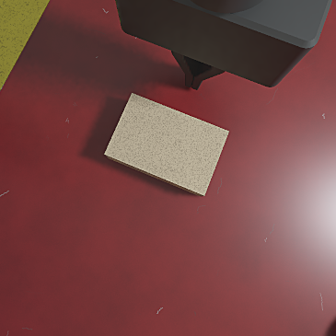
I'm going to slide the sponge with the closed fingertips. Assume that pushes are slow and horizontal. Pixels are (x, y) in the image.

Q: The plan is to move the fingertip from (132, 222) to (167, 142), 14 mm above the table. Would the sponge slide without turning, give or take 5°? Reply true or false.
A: true

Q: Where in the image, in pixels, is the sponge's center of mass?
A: (166, 145)
